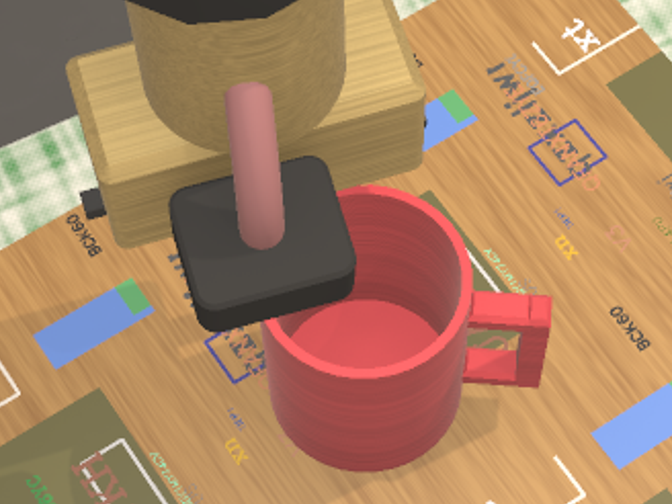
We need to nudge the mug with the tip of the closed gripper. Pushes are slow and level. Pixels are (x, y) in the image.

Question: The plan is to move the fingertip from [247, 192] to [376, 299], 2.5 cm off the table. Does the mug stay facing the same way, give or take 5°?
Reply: No
